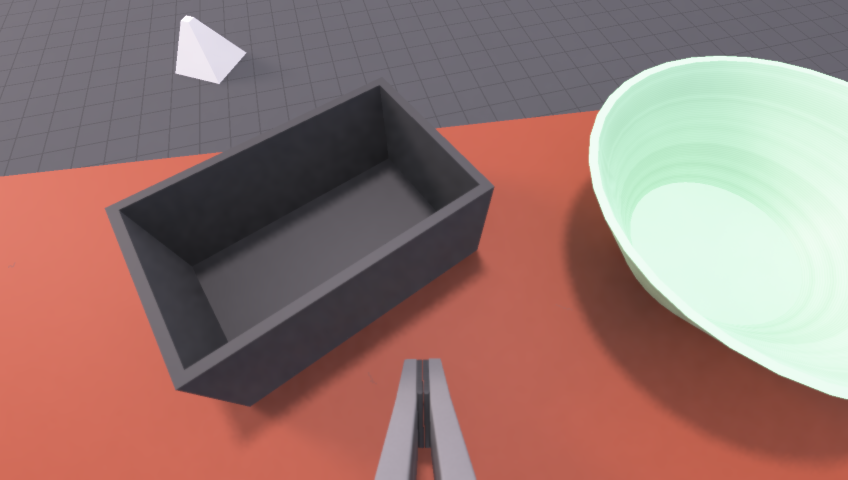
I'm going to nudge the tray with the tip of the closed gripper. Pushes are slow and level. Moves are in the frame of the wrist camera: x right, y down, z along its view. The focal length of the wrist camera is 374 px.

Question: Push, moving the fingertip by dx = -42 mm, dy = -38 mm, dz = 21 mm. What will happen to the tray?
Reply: It slides, and turns clockwise by about 10° (seen from above).

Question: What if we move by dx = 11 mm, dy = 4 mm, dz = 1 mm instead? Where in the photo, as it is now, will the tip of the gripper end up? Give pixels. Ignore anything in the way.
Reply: [451, 392]

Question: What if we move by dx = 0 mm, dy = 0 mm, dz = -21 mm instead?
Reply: [422, 408]

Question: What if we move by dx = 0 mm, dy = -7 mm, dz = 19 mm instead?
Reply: [423, 351]
